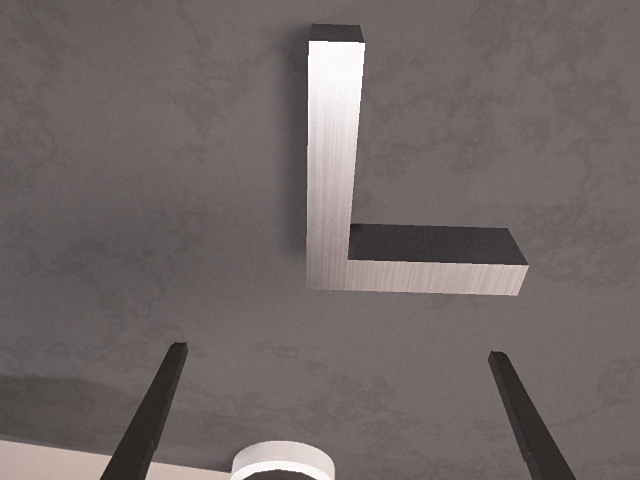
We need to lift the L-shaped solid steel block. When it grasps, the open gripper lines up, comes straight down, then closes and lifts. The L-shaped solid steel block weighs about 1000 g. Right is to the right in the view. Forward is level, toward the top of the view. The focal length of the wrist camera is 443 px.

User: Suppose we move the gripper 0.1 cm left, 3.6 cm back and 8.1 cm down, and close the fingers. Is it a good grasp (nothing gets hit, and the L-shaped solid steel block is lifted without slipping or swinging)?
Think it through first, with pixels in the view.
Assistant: Open fingertips: (236, 272) and (426, 277)
Their height above the table: 2.0 cm
Way in: a finger hits the L-shaped solid steel block at (430, 292).
Answer: No

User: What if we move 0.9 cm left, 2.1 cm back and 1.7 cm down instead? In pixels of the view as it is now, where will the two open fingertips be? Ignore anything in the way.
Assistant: (185, 347) and (441, 354)

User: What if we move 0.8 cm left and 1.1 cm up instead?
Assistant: (152, 374) and (473, 383)

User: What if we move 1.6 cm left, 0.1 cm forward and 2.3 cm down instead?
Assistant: (161, 295) and (429, 303)

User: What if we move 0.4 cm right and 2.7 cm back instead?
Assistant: (212, 395) and (484, 403)

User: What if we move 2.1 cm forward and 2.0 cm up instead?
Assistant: (154, 350) and (528, 361)

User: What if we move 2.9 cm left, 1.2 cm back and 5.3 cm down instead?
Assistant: (158, 270) and (383, 276)
